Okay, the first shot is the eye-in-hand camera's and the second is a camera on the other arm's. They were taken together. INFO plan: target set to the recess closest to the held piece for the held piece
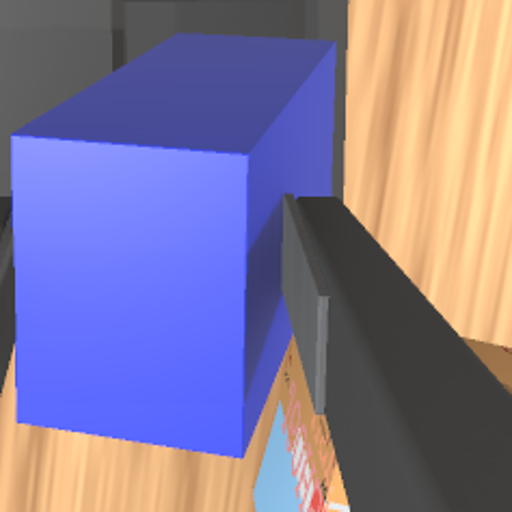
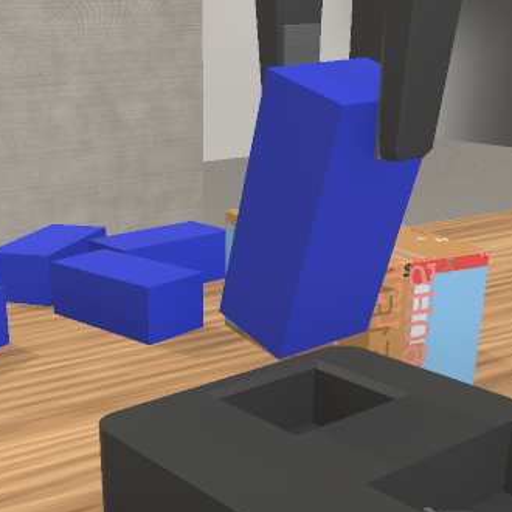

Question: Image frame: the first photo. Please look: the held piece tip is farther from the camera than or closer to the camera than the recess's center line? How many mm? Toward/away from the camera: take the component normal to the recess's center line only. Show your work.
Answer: The first photo: tip at (253, 136), recess at (215, 112)
The second photo: tip at (292, 321), recess at (306, 393)
Let g be the gap along the axis, d the offset away from the first photo's camera, and s the offset to the right in the first photo
s ≈ 5.2 mm
In the first photo it looks 4.9 mm out along the axis: 0.27 g + 0.96 d - 0.05 s = 4.9
In the second photo it looks 19.1 mm out along the axis: 0.92 g + 0.33 d + 0.19 s = 19.1
Solving: g = 19.8 mm, d = -0.2 mm
Answer: 0.2 mm closer
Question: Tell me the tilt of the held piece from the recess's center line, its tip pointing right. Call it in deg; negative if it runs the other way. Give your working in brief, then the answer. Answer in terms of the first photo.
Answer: Tip at (253, 136)
50 mm back along its center line: (166, 245)
If it were straight, that would be at (292, 262)
The difference has a component of 118.6 px left
At about 8.86 px/mm, that's 118.6 / 8.86 = 13.4 mm
Its rear end leans asin(13.4 / 50) = 16° that way, so its tip points right
Answer: 16
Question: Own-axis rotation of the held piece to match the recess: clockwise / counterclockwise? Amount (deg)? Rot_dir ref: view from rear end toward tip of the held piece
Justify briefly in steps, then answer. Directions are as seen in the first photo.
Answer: Across its tip, its midline runs from (177, 130) to (332, 142)
Matched to the recess, that would run from (177, 131) to (333, 141)
So it's rolled about 1° clockwise
Answer: 1° counterclockwise
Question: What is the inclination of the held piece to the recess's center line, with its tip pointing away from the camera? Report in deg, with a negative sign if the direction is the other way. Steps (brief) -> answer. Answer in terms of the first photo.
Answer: Tip at (253, 136)
50 mm back along its center line: (166, 245)
If it were straight, that would be at (292, 262)
The difference has a component of 39.4 px closer to the camera
At about 8.36 px/mm, that's 39.4 / 8.36 = 4.7 mm
Its rear end leans asin(4.7 / 50) = 5° that way, so its tip points farther from the camera
Answer: 5
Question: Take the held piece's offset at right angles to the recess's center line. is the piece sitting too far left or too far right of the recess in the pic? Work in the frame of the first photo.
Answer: too far right
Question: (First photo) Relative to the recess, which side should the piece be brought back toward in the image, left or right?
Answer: Left
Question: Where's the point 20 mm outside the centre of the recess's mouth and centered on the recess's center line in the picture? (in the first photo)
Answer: (221, 145)
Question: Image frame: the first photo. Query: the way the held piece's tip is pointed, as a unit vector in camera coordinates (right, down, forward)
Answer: [0.28, -0.17, 0.94]
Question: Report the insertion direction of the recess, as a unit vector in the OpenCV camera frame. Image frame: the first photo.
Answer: [0.00, -0.20, 0.98]
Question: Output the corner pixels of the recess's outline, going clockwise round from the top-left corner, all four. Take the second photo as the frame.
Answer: (215, 393), (315, 361), (399, 393), (296, 431)
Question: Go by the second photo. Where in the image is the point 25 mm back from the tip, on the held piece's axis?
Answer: (314, 238)
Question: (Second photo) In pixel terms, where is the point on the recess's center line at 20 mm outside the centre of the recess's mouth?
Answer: (310, 323)
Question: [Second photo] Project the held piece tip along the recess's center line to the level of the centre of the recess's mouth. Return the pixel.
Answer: (290, 389)
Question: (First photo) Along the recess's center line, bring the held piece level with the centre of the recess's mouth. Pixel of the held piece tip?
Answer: (244, 104)
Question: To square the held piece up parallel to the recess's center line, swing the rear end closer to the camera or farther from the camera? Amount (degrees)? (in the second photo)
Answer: 13° farther
